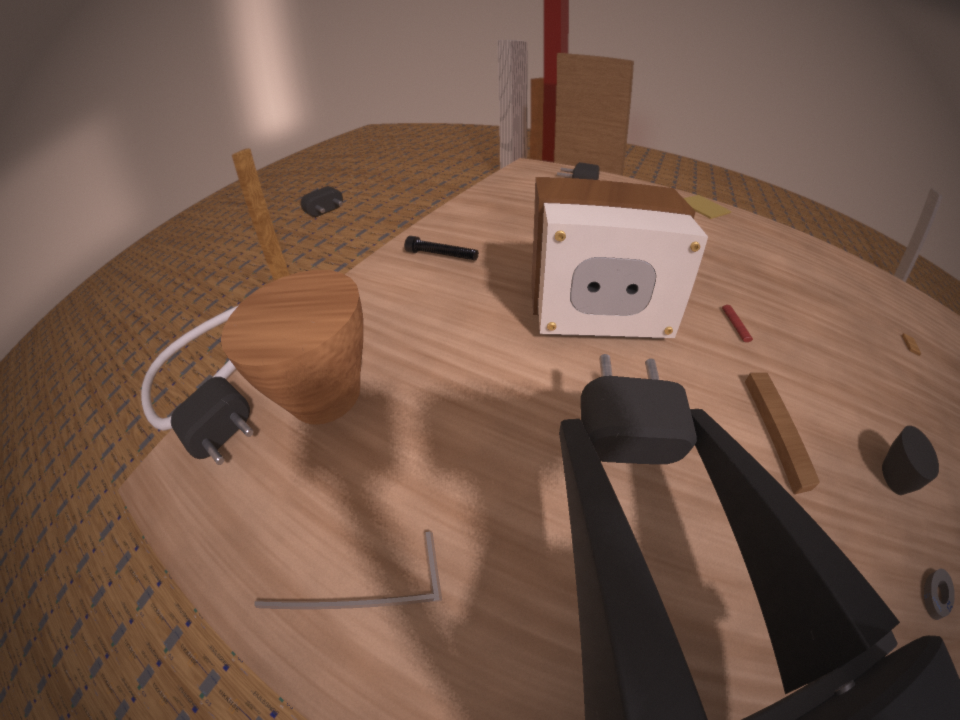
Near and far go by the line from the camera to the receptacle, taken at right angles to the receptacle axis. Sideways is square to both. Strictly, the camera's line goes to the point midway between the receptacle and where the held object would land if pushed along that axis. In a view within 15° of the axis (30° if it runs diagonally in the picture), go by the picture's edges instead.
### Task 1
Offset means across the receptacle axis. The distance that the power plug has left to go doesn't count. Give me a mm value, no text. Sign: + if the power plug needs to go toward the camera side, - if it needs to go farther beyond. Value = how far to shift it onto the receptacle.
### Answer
2.9

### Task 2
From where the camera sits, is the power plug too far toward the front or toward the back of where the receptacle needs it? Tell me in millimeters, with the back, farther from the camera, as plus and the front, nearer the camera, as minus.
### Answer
+2.9 mm

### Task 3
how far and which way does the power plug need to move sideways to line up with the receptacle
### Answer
3.0 mm right

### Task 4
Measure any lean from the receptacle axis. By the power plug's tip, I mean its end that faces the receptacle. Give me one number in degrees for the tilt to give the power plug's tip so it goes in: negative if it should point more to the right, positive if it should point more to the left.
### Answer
+4°
